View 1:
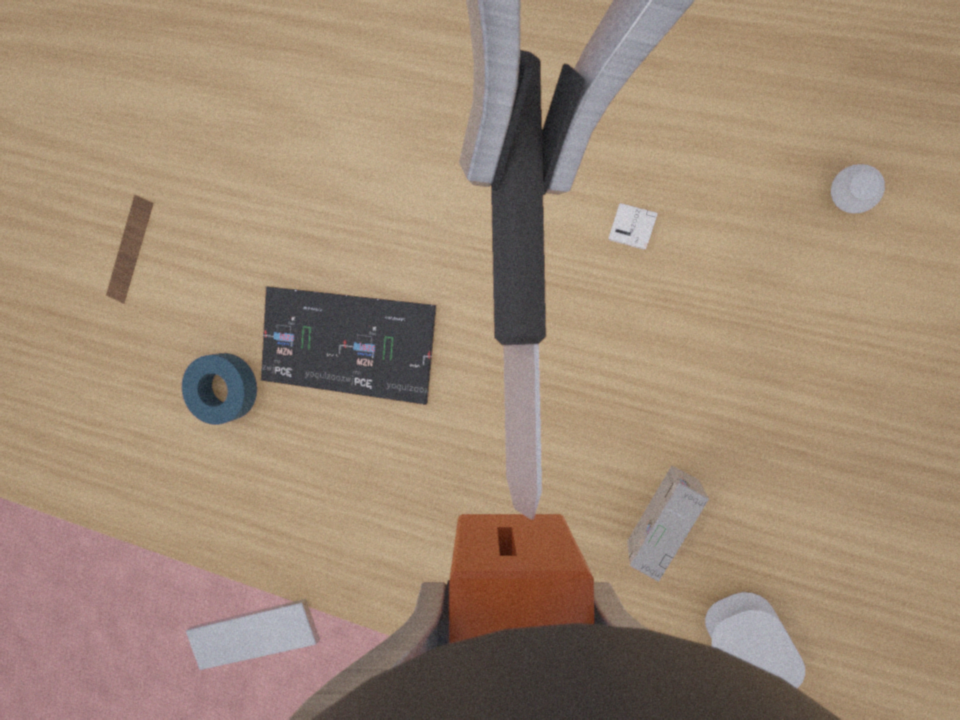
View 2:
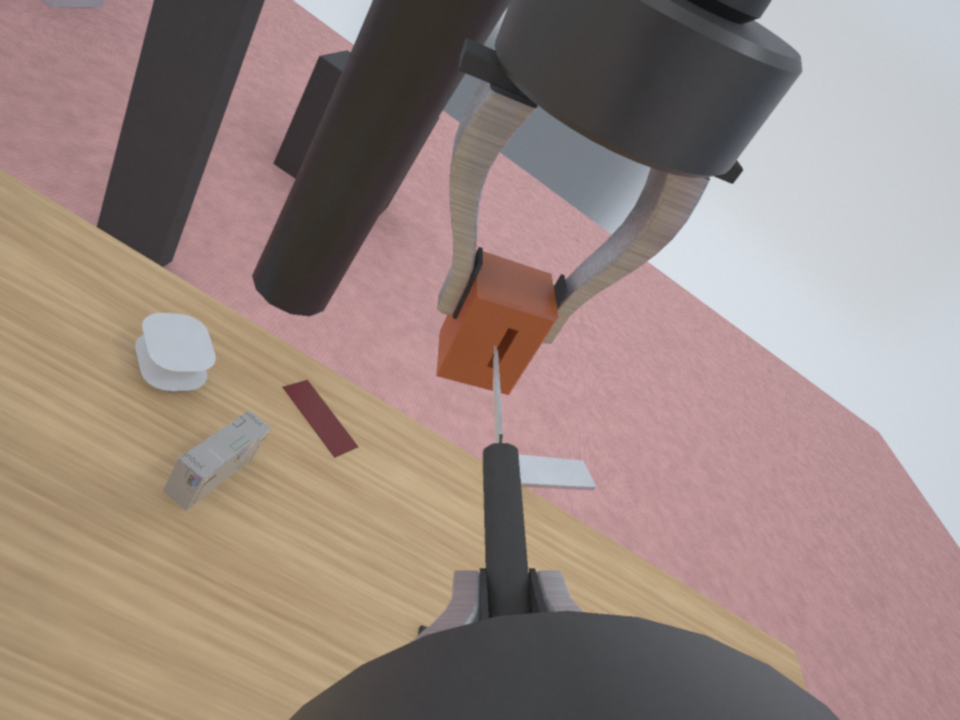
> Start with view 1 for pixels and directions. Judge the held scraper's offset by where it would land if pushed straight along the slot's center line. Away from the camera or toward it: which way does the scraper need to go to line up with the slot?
away

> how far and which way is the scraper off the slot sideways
5 mm right

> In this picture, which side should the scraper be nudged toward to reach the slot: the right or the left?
It should be nudged toward the left.
